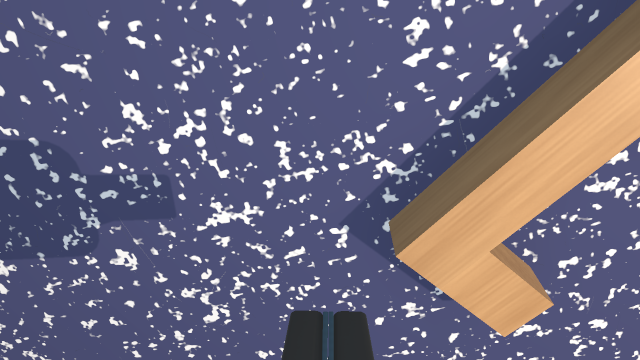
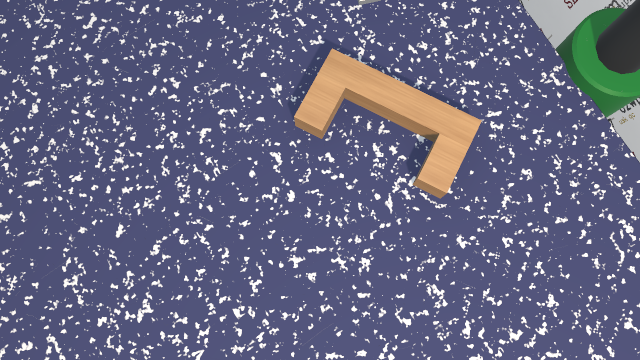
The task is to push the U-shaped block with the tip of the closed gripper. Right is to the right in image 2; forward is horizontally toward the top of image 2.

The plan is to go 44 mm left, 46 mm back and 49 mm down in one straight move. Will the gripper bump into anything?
No.
